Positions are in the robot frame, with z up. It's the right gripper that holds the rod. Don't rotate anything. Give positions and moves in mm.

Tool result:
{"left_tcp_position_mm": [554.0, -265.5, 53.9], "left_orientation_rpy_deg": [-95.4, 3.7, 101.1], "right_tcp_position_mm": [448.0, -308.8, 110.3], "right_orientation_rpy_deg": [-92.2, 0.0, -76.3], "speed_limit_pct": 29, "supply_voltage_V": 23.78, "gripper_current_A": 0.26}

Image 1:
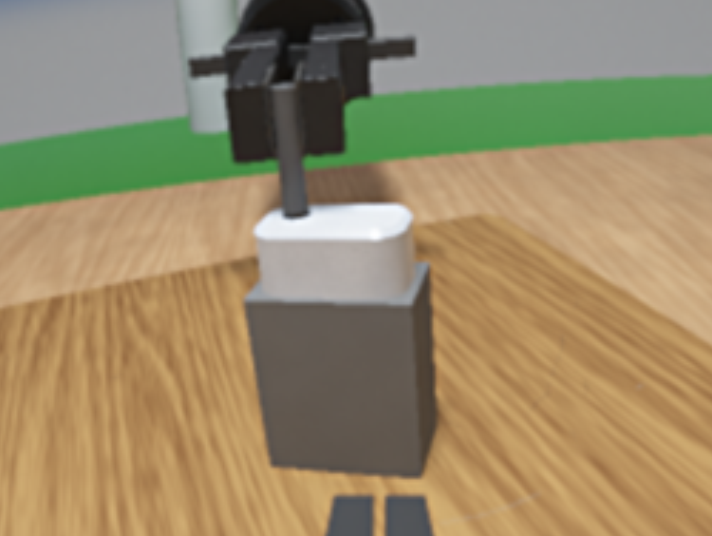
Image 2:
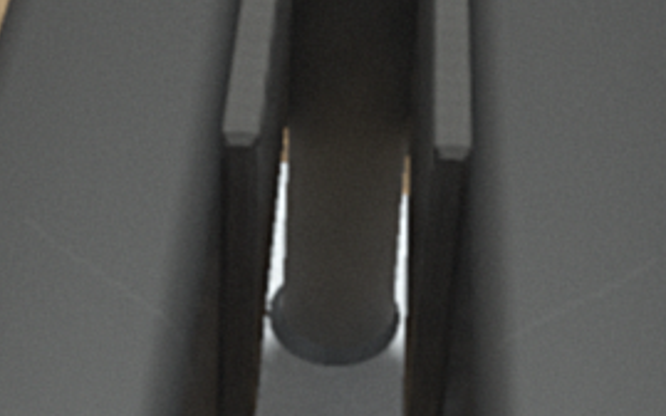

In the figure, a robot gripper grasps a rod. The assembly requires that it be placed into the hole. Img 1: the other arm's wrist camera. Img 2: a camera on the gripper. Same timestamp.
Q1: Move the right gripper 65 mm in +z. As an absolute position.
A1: [448.0, -308.8, 175.3]
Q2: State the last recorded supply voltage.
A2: 23.78 V
